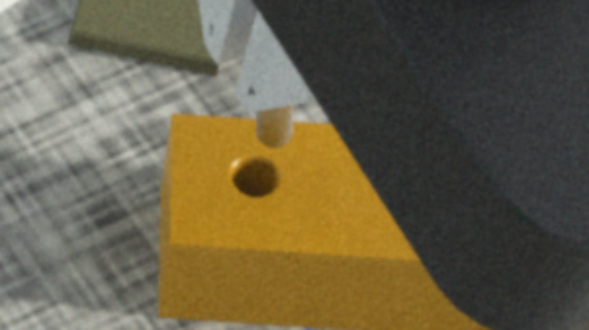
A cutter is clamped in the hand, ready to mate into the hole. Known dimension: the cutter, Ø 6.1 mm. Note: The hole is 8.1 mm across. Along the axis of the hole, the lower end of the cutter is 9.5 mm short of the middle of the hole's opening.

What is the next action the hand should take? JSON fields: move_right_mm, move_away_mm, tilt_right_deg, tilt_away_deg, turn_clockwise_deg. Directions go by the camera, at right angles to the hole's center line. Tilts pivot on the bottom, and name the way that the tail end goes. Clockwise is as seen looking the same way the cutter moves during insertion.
{"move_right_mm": -1.8, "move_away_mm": -2.8, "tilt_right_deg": 3, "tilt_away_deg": 12, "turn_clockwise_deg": 0}

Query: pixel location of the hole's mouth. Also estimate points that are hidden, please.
(254, 176)

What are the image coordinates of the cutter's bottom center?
(273, 133)

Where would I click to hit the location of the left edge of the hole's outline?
(231, 171)

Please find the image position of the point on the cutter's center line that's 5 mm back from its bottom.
(274, 121)

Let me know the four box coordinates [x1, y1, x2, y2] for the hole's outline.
[231, 157, 277, 195]

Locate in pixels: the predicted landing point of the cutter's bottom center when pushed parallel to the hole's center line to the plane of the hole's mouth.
(267, 165)
